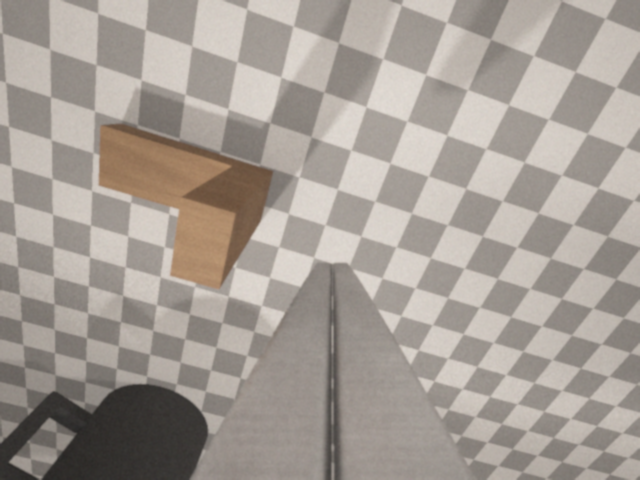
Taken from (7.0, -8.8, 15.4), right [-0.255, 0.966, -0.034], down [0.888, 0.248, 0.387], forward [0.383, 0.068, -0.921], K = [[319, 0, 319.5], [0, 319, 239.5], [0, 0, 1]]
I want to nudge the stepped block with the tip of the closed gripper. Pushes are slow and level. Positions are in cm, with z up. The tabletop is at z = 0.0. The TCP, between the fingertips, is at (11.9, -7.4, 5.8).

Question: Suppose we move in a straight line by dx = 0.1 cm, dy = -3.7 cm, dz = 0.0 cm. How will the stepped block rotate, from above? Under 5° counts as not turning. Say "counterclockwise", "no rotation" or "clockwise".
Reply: no rotation

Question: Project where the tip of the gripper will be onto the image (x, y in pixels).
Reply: (224, 245)

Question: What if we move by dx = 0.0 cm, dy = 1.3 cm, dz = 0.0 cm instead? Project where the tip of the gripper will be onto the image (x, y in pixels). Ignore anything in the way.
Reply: (369, 278)

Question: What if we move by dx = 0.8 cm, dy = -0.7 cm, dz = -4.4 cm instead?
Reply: (313, 237)

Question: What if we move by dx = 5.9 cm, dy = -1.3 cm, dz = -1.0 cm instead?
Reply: (268, 368)

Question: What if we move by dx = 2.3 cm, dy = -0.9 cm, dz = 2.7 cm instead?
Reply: (280, 375)
